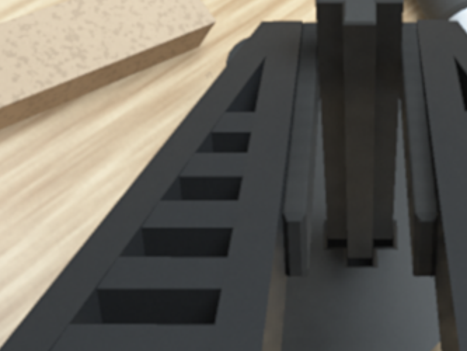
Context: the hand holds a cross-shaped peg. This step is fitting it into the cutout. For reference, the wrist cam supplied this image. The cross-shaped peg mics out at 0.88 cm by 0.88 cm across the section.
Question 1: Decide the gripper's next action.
It's lined up and straight, so push it straight in.
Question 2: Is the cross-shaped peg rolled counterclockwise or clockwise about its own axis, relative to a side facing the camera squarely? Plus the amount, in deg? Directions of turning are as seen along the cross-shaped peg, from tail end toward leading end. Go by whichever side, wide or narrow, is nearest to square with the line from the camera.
0.1° counterclockwise
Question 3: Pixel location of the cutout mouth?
[360, 234]
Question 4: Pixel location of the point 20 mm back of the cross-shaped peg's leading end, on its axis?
[359, 147]
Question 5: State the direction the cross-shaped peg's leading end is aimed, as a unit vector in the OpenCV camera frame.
[0.02, 0.65, 0.76]
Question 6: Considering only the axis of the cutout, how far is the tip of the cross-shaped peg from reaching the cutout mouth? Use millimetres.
1 mm
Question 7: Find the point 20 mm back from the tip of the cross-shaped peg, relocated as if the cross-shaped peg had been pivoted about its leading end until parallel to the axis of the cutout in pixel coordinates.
[359, 147]
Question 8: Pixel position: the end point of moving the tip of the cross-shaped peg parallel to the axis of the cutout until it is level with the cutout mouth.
[360, 233]
